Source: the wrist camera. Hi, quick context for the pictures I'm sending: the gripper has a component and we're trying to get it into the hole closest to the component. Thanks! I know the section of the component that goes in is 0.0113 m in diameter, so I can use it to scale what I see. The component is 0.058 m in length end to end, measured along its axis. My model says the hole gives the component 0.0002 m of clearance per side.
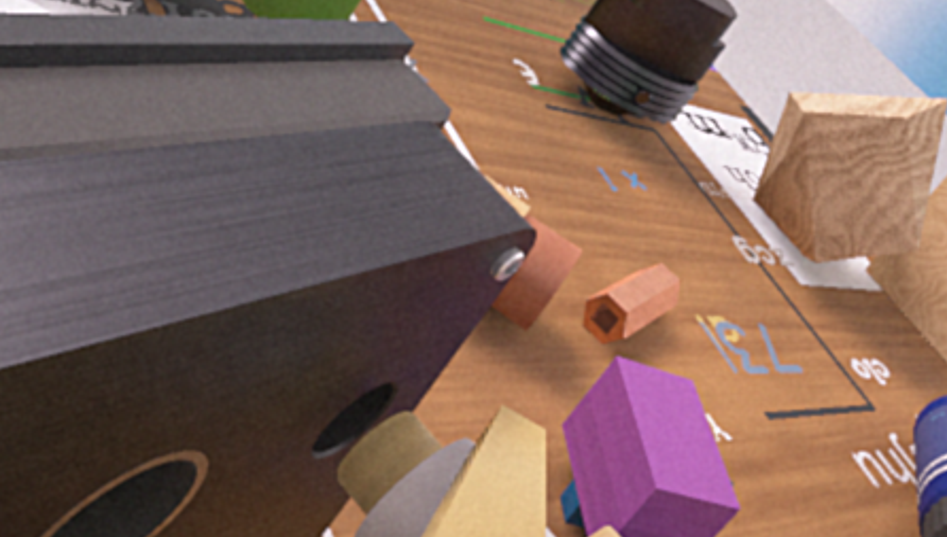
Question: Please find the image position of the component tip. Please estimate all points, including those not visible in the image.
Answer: (375, 444)
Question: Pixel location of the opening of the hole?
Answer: (355, 419)
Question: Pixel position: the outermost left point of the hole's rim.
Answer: (315, 454)
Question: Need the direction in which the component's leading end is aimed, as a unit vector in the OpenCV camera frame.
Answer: [-0.69, -0.64, 0.32]
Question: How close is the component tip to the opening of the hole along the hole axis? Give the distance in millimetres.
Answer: 3.9 mm
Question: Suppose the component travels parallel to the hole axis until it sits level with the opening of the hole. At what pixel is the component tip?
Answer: (355, 420)
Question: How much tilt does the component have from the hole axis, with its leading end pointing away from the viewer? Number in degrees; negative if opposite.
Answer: 0
